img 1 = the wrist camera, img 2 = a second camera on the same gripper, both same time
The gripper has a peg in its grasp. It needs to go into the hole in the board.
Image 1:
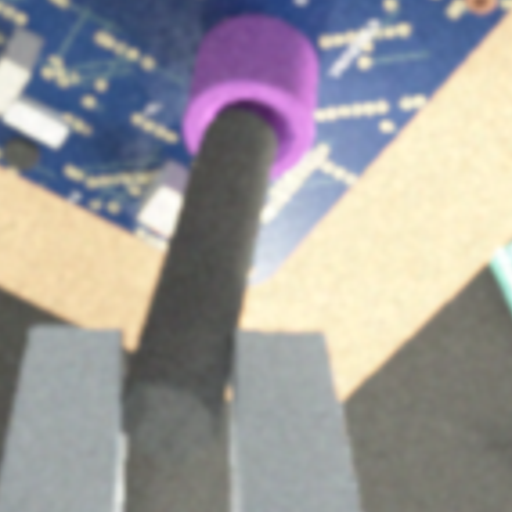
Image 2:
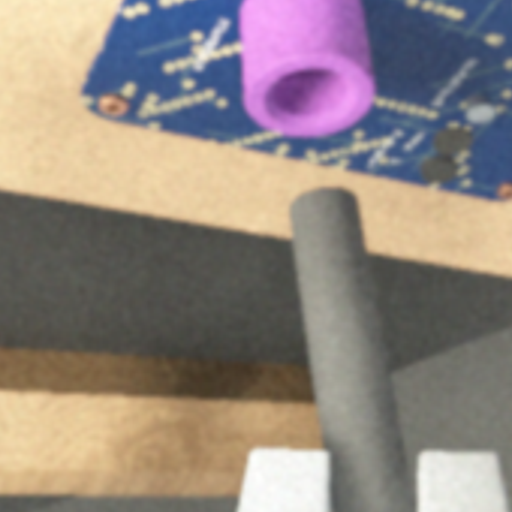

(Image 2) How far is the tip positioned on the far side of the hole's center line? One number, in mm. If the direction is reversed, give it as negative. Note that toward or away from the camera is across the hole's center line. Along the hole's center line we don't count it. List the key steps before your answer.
Image 2: tip at (322,201), hole at (310,98)
Image 1: tip at (239,141), hole at (247,133)
Let g be the gap along the axis, d the offset away from image 2's camera, and s the offset to the right in image 2
s ≈ 0.1 mm
In image 2 it looks 14.6 mm out along the axis: 0.78 g + 0.63 d = 14.6
In image 1 it looks 1.1 mm out along the axis: 0.64 g - 0.76 d + 0.07 s = 1.1
Solving: g = 11.8 mm, d = 8.5 mm
So: 8.5
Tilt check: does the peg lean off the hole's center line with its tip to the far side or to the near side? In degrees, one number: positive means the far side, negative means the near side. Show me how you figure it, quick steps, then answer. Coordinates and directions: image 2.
If it were straight, the peg would be seen about 57° from end-on
It's seen about 64° from end-on
Its tail end leans 64 - 57 = 7° to the far side, so its tip points to the near side
So: -7
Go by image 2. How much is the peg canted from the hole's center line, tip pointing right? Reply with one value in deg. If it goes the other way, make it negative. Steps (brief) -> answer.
Tip at (322,201)
30 mm back along its center line: (357,411)
If it were straight, that would be at (345,404)
The difference has a component of 11.9 px right
At about 7.99 px/mm, that's 11.9 / 7.99 = 1.5 mm
Its tail end leans asin(1.5 / 30) = 3° that way, so its tip points left
So: -3
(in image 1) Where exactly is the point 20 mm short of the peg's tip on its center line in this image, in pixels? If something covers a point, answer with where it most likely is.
(214,236)
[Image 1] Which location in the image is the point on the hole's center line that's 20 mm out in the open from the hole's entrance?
(233,234)
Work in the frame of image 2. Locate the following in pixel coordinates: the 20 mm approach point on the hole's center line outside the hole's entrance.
(323,217)
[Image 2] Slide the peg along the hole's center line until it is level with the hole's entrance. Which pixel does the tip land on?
(315,134)
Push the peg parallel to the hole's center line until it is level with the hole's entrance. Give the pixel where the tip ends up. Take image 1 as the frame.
(247,85)
